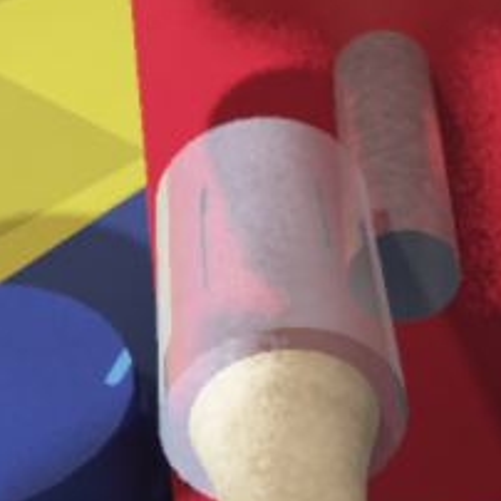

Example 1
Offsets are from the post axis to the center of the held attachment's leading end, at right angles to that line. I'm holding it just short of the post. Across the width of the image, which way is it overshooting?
To the left.
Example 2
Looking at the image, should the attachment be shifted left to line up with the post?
No
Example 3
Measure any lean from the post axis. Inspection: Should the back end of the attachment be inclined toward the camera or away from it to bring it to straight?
The back end should be inclined 2° toward the camera.
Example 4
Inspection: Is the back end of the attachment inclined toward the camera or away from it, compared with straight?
The back end is inclined 2° away from the camera.
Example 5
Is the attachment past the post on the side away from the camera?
No
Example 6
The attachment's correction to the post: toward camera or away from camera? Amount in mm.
Away from camera, 7.8 mm.
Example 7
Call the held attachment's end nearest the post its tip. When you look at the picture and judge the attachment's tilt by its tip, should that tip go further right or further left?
The tip should go further right.
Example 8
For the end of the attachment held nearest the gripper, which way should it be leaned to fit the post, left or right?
left
